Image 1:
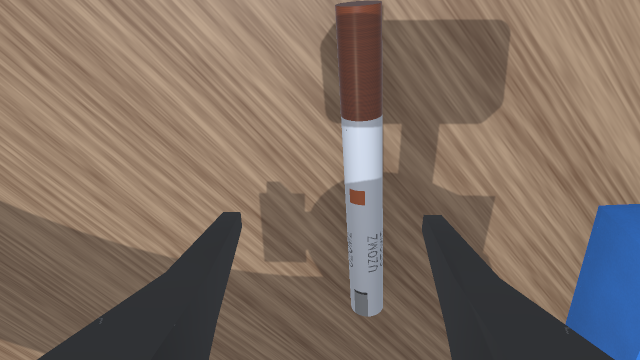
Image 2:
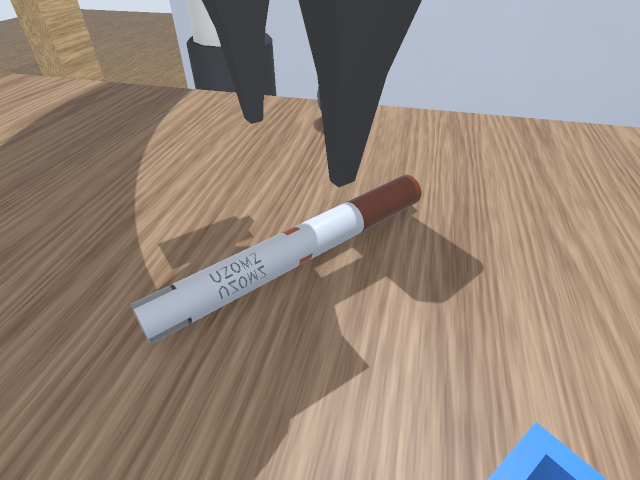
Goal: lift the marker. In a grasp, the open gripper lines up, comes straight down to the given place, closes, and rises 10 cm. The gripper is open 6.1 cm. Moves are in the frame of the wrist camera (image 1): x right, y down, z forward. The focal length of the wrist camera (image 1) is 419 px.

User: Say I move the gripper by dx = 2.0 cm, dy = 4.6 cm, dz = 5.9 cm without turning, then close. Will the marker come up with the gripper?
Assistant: No.

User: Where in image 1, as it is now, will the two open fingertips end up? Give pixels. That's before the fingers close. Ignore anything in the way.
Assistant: (306, 302) and (434, 305)

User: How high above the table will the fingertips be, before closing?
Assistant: 1.5 cm

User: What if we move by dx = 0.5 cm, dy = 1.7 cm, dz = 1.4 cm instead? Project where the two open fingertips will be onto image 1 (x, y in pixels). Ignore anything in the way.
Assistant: (262, 261) and (427, 263)

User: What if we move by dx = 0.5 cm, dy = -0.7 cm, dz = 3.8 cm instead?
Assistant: (270, 193) and (413, 195)

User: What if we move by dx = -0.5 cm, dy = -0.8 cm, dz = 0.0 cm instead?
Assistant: (226, 195) and (407, 197)

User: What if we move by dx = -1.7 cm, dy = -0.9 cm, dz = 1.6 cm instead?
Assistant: (204, 190) and (367, 192)

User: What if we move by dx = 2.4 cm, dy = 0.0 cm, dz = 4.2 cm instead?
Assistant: (314, 208) and (454, 210)

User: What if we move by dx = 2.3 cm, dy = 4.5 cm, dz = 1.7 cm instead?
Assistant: (311, 333) and (473, 337)
